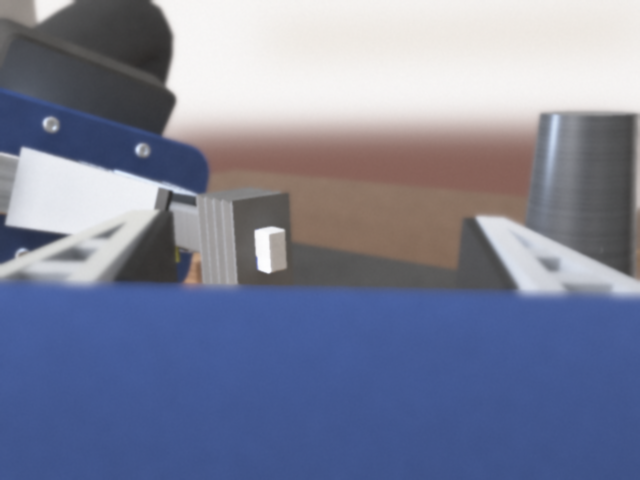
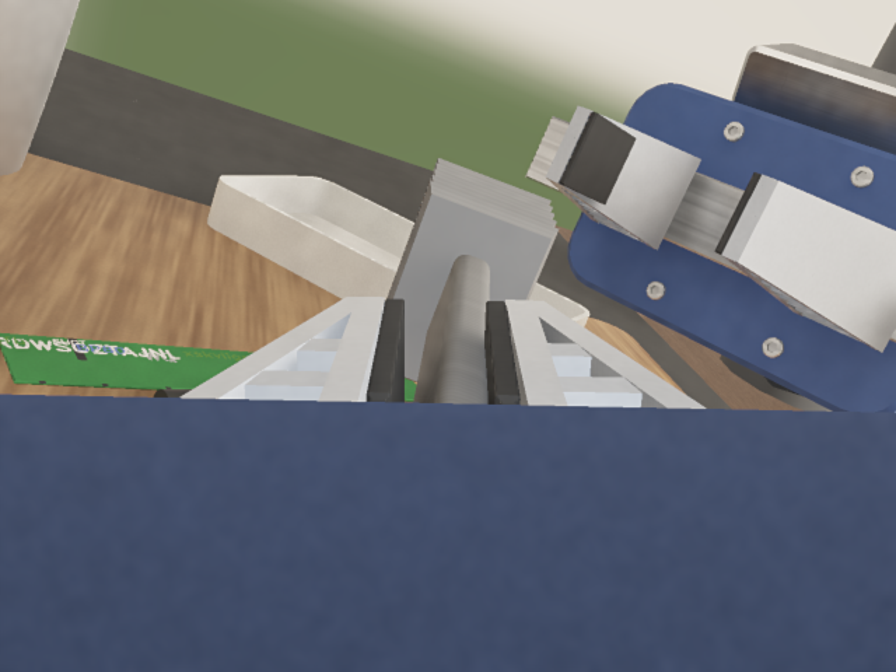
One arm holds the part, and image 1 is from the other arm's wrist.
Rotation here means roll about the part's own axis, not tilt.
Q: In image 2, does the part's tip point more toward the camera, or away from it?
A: away
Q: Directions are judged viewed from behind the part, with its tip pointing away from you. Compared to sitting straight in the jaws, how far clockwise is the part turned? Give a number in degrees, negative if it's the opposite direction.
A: 19
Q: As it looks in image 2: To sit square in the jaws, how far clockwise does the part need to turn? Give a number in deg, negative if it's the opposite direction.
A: -19
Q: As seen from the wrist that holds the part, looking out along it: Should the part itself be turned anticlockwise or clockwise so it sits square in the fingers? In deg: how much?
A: 19° anticlockwise
